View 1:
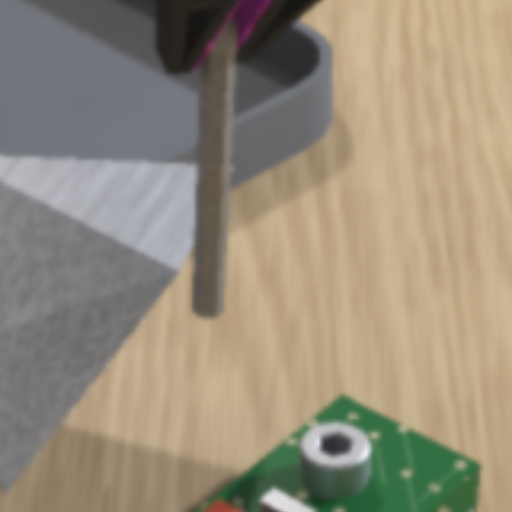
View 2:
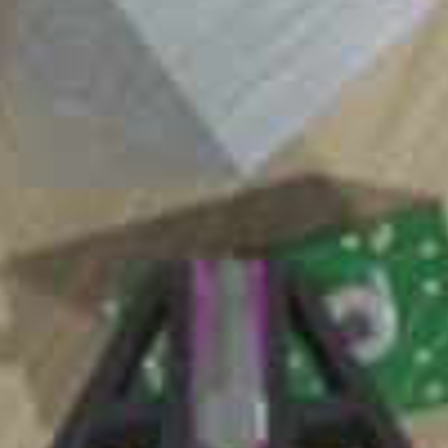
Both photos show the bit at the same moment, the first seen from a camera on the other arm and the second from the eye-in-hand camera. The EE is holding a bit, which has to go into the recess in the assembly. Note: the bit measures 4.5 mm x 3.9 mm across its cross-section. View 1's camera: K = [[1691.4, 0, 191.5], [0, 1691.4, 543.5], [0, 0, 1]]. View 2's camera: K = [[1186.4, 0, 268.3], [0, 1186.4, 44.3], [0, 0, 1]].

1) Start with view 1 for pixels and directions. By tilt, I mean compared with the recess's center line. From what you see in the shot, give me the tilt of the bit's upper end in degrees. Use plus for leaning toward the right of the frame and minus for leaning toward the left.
4.4°
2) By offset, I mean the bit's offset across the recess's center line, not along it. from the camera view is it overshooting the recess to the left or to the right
to the left
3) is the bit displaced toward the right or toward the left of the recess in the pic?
toward the left
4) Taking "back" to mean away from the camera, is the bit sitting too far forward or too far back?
too far back
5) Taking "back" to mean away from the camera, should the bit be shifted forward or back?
forward
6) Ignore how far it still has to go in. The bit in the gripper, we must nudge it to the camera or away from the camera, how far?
To the camera, 2.7 mm.
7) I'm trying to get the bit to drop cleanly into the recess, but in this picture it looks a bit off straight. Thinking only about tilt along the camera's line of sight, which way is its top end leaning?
Away from the camera
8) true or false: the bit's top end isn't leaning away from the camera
false
